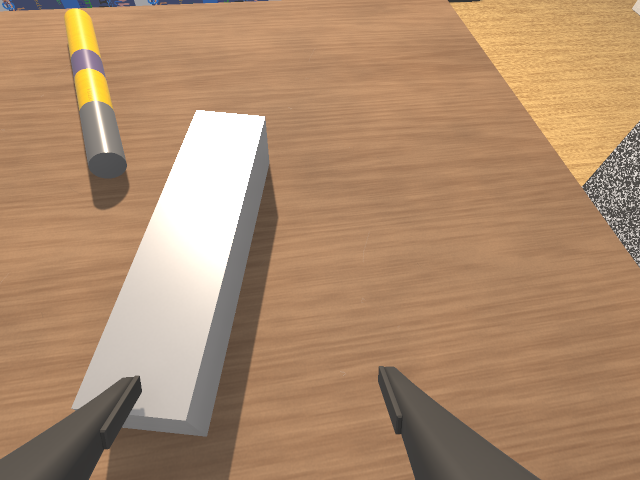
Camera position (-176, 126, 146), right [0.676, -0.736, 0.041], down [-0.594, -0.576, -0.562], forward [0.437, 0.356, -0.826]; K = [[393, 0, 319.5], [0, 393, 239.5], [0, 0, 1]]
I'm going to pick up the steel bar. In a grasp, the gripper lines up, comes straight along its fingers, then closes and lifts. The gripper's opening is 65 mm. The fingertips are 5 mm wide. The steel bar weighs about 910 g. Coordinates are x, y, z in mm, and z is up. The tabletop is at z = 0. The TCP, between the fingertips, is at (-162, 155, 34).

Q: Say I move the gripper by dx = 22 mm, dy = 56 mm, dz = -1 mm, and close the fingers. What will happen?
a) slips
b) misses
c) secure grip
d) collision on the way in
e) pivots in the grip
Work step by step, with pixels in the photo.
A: Open fingertips: (104, 222) and (291, 219)
Their height above the table: 33 mm
Way in: clear.
Between the pads: nothing. They close 3 mm to the side of it.
Answer: b
